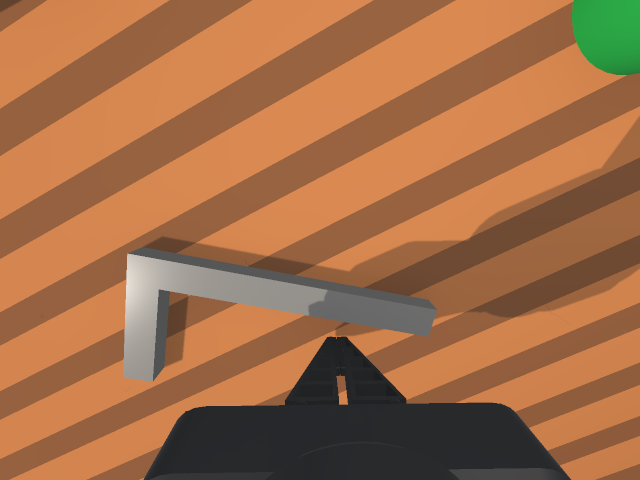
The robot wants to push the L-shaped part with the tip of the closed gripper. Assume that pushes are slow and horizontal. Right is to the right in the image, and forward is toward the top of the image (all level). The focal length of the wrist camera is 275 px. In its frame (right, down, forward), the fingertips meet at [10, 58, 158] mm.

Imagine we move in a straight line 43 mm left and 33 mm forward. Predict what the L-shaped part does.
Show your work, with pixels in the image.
The push goes from [336, 340] to [259, 286].
In the image, it goes mostly left.
The center of mass is at [248, 302].
The push's line passes above the center of mass.
Pushing left, above the center of mass, turns it counterclockwise.
Answer: It slides, and turns counterclockwise by about 10° (seen from above).

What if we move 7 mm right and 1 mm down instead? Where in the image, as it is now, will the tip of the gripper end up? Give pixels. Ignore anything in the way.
[348, 339]
